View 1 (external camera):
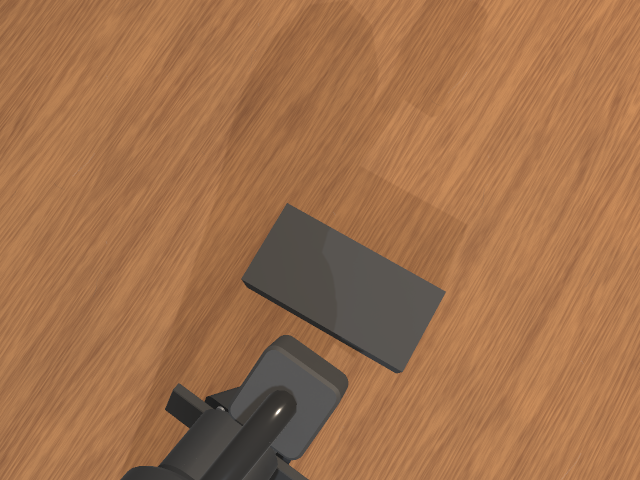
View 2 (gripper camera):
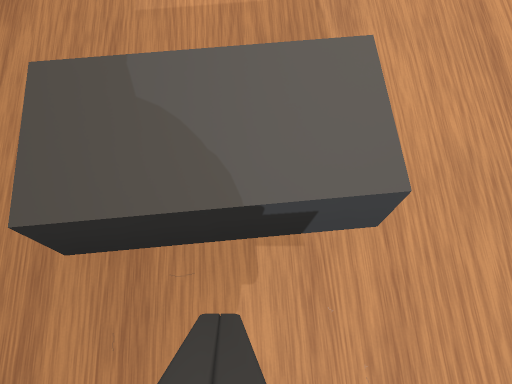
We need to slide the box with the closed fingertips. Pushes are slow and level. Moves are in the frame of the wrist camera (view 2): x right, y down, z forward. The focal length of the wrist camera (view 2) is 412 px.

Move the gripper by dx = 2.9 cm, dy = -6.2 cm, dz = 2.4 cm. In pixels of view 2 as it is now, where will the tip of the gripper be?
(316, 107)

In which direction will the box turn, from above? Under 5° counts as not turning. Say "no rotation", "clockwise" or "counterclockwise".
counterclockwise
